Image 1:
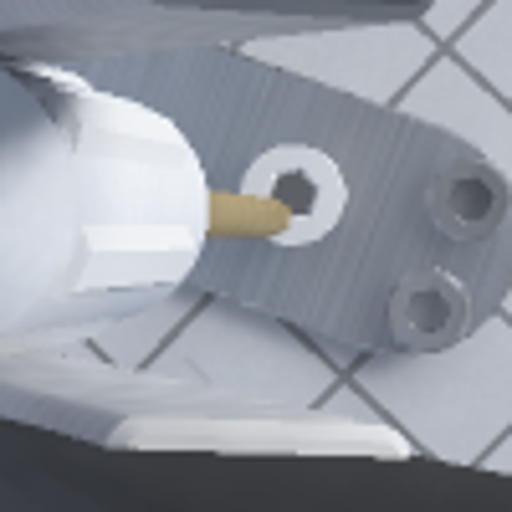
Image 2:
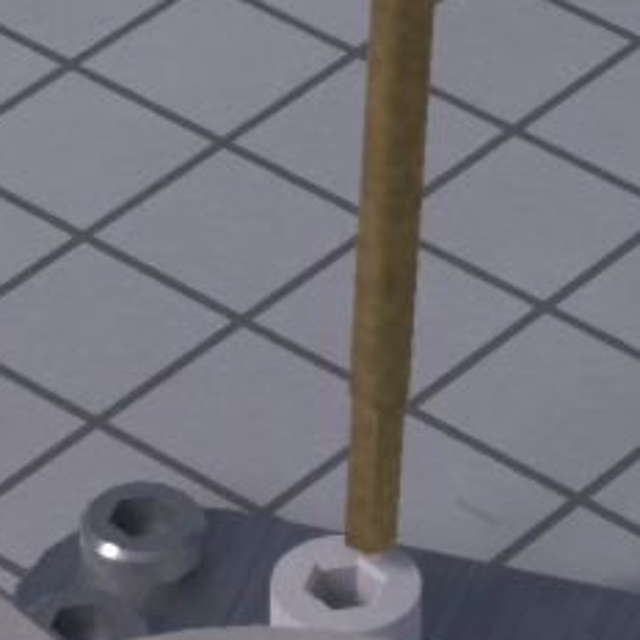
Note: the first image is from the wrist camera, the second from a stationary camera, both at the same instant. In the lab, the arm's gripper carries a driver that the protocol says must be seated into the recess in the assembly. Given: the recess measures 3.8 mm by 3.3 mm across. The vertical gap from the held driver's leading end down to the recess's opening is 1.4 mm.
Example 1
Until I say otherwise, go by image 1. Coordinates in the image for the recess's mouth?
x=291, y=195

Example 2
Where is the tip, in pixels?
x=273, y=218

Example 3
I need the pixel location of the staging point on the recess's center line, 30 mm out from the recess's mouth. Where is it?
x=264, y=195

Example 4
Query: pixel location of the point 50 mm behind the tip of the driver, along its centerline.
x=187, y=213

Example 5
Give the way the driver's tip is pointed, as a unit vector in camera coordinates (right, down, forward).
[0.23, -0.02, 0.97]

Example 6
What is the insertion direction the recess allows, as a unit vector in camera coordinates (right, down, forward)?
[0.20, -0.03, 0.98]

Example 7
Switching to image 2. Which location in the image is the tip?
x=369, y=539

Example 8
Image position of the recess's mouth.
x=346, y=583

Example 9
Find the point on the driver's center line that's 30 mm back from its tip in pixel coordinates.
x=398, y=73

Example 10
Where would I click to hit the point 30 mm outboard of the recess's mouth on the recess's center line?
x=349, y=114

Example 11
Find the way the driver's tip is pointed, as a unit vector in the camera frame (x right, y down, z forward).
[-0.05, 0.80, 0.60]

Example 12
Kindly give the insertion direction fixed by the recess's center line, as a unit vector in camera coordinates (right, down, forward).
[-0.01, 0.81, 0.59]

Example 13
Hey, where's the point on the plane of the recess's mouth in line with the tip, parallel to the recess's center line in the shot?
x=369, y=560

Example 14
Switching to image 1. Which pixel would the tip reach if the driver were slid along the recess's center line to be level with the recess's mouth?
x=274, y=217

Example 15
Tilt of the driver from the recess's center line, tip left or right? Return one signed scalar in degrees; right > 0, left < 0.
2

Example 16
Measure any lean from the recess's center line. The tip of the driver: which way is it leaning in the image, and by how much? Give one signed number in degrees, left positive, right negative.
-2°

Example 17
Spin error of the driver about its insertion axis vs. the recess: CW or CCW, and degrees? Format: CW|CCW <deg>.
CCW 17

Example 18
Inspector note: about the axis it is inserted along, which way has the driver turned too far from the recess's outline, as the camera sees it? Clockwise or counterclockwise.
counterclockwise

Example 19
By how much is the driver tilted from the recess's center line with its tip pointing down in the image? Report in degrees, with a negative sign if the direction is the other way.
1

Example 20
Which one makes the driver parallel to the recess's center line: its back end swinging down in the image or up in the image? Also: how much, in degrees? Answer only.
Down, 1 degree

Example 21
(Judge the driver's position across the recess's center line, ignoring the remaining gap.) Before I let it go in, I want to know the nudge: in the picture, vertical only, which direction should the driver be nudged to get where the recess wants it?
Up

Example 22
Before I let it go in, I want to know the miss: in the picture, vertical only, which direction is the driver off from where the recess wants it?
Down
